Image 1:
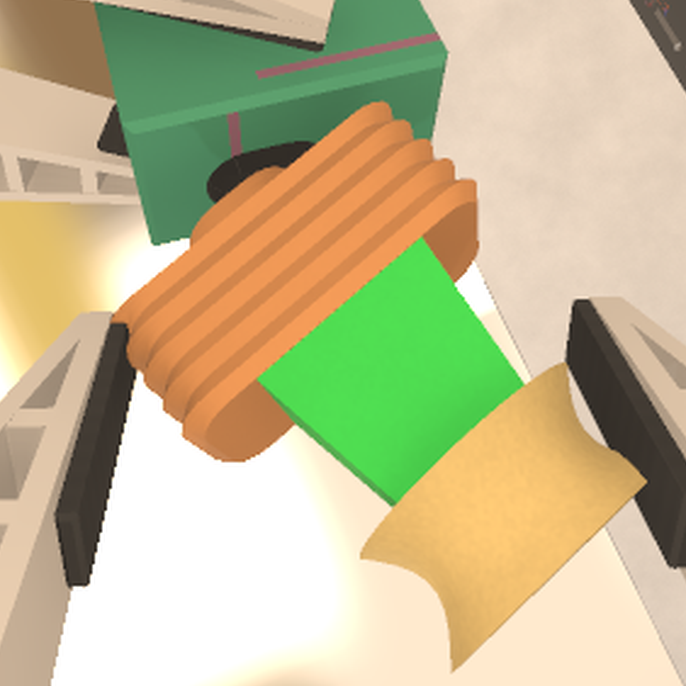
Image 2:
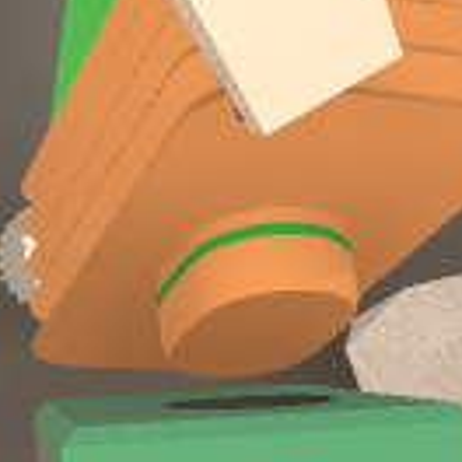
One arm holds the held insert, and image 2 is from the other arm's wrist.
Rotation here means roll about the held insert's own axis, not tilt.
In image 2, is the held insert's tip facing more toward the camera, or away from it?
toward
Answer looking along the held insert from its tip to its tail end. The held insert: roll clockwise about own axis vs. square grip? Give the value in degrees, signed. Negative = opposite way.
13.9
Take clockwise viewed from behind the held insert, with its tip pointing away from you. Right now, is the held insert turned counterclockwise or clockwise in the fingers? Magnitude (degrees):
13.9° counterclockwise
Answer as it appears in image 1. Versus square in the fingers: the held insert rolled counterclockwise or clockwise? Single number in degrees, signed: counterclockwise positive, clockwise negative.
13.9
